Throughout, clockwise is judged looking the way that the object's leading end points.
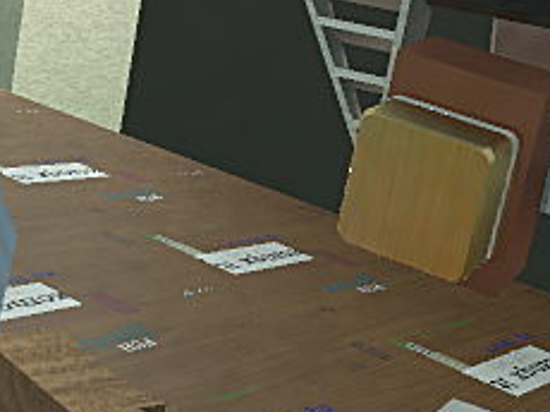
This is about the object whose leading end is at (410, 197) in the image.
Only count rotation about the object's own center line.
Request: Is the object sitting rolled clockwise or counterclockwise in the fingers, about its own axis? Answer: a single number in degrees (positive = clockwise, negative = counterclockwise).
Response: -4
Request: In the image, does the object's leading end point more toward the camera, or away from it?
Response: toward
